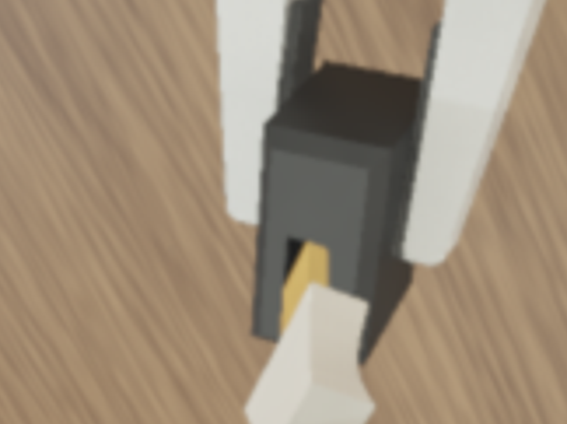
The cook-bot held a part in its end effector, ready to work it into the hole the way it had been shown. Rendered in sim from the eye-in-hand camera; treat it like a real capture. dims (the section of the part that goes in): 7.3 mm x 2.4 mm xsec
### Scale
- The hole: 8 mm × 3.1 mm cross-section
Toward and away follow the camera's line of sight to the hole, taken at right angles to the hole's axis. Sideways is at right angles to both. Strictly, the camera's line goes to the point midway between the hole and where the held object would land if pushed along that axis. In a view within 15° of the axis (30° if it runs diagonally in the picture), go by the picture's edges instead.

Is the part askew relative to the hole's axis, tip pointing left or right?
Left

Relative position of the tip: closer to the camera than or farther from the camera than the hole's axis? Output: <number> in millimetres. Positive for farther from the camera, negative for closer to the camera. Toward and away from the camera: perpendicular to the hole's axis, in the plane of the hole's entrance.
-18.0

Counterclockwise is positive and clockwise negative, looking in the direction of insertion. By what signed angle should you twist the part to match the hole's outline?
+20°

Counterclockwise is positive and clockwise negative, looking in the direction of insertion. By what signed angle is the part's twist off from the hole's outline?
-20°

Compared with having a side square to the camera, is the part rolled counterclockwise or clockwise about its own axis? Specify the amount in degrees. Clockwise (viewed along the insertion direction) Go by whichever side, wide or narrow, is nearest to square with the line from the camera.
Clockwise, 24°
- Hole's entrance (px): (295, 263)
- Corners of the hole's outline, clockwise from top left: (287, 237), (307, 241), (303, 289), (283, 285)
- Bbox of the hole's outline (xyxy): [283, 237, 307, 289]
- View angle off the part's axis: 31°
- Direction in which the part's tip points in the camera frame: [0.04, -0.64, 0.77]
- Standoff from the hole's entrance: 26.0 mm
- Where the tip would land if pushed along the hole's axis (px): (369, 180)
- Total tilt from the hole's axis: 20°
